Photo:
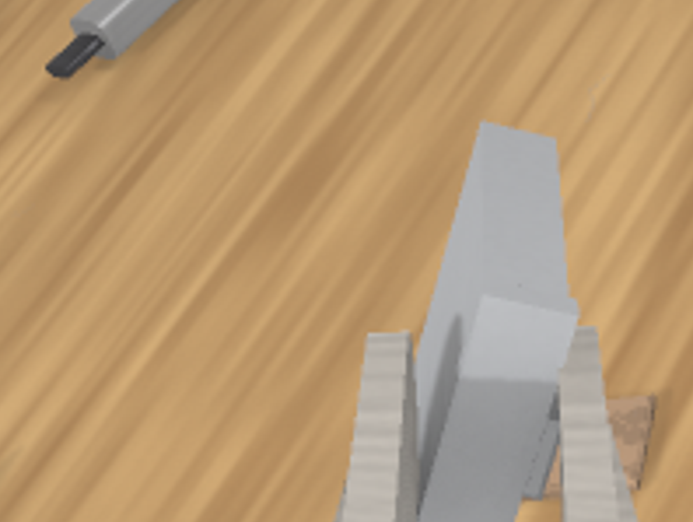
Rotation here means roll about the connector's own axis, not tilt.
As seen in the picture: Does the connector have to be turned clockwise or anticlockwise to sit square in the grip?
anticlockwise
